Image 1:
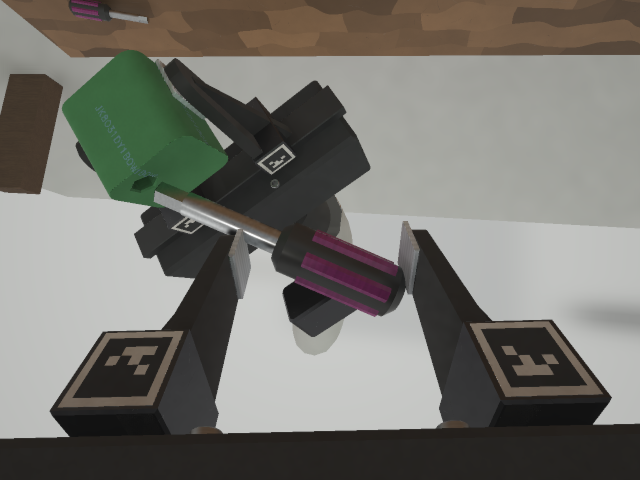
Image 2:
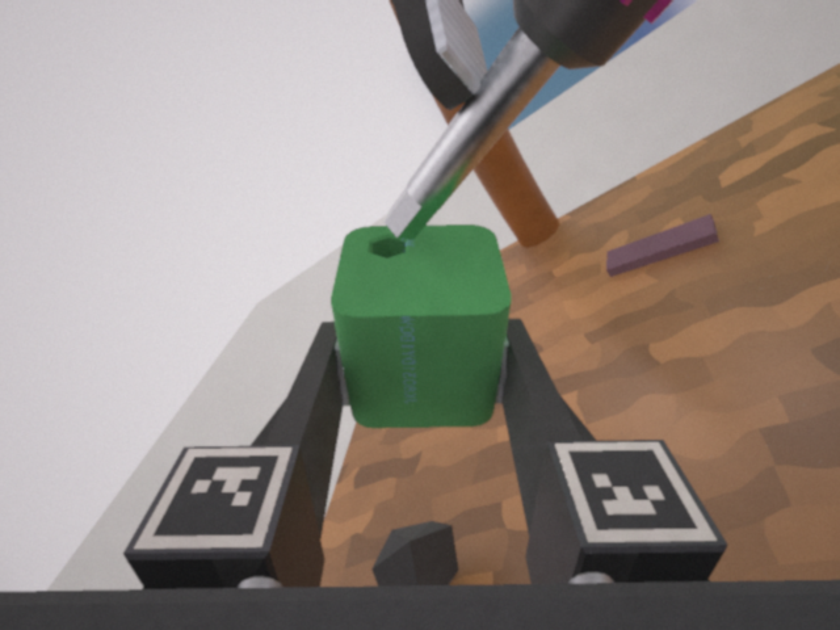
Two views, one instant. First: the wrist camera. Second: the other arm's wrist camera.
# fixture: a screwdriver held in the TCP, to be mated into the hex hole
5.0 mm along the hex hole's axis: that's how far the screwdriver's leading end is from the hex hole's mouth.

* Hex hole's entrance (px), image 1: (145, 184)
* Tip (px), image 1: (159, 191)
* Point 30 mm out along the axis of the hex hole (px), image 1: (188, 260)
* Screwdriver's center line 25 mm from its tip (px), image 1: (228, 221)
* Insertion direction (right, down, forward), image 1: [-0.54, -0.83, 0.13]
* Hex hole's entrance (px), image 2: (388, 245)
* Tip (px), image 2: (399, 226)
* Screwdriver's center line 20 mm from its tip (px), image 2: (454, 156)
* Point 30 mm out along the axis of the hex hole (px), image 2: (377, 99)
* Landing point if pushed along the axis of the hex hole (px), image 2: (400, 246)
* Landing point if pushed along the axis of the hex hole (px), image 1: (152, 179)
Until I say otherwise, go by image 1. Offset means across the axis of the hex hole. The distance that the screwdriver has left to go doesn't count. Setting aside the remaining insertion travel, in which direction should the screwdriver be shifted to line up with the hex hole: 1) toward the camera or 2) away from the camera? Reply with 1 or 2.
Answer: 2
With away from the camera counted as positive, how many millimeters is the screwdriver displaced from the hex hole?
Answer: -0.9 mm
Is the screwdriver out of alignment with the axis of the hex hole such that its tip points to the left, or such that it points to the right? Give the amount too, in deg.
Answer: 34° left
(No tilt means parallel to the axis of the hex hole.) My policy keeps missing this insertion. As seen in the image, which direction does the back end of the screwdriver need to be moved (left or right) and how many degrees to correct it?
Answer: Left, 34 degrees
